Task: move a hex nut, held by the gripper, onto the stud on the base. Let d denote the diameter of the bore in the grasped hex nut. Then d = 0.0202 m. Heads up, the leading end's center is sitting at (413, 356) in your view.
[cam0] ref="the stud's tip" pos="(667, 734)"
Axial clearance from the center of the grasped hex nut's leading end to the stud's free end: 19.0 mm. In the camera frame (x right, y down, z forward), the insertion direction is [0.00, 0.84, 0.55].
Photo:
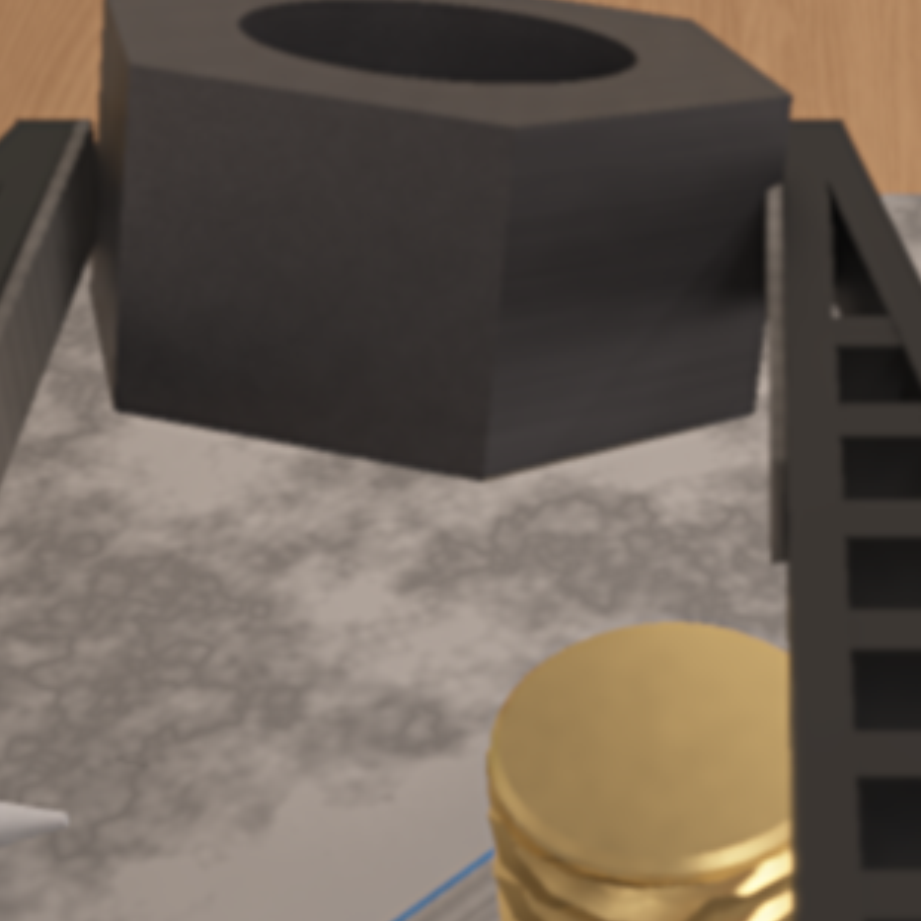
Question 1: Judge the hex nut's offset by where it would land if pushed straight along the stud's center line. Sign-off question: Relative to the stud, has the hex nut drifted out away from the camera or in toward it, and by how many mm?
Out away from the camera, 9.6 mm
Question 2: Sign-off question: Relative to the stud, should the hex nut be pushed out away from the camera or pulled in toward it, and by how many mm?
In toward the camera, 9.6 mm
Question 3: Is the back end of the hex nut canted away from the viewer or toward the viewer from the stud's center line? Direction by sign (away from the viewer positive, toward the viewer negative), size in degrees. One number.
17
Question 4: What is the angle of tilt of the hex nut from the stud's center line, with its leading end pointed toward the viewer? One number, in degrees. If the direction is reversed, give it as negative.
17
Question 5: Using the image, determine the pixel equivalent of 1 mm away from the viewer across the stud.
13.0
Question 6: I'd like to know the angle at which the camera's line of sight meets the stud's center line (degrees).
46°
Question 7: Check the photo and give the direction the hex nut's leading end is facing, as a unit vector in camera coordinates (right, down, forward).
[-0.11, 0.96, 0.26]
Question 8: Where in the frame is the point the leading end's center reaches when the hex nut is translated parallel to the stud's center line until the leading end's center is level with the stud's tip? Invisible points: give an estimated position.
(437, 631)
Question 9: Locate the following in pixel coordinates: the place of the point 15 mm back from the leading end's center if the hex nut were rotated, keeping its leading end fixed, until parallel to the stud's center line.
(391, 108)
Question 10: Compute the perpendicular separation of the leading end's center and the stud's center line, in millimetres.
15.6 mm
